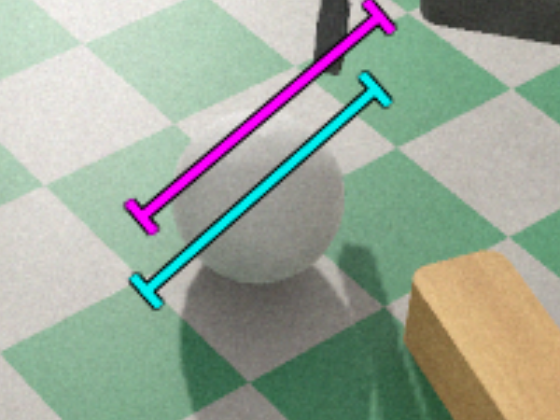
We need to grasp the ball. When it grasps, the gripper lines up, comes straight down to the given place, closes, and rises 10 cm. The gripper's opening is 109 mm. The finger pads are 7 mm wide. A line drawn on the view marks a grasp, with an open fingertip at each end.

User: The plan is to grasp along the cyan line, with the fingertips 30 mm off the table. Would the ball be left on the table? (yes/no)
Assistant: no
